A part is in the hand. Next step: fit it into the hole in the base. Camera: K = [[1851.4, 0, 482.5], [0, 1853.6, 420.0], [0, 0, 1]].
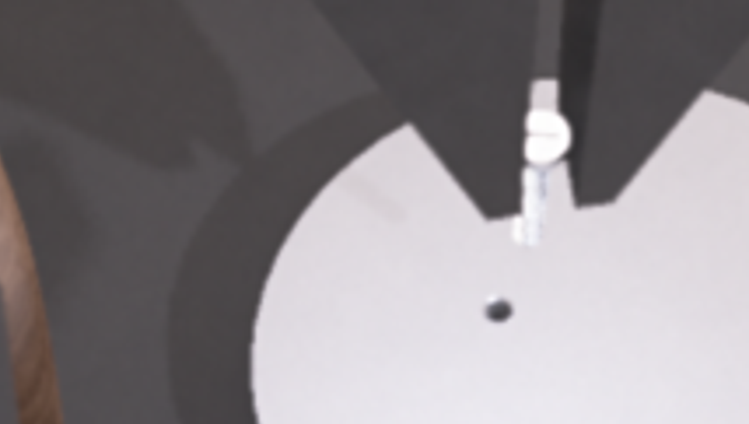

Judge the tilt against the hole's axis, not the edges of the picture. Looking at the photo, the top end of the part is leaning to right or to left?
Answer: right

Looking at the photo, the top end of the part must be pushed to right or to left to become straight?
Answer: left

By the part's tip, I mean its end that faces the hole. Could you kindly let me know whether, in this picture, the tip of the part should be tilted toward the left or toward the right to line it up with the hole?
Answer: The tip should be tilted toward the right.

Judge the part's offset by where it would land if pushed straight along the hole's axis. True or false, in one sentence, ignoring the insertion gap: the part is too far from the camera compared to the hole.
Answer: False, it is not too far from the camera.

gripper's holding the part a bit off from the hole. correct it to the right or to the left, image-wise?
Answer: to the left

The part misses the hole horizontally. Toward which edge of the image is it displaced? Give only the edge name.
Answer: right

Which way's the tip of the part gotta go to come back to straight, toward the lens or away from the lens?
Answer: Toward
